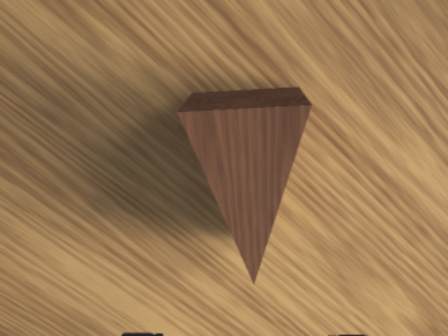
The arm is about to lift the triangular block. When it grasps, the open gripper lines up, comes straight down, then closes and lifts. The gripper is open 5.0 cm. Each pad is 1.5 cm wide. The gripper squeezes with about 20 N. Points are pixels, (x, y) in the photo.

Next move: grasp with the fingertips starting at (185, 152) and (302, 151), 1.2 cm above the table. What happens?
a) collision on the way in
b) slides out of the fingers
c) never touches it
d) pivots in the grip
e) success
e
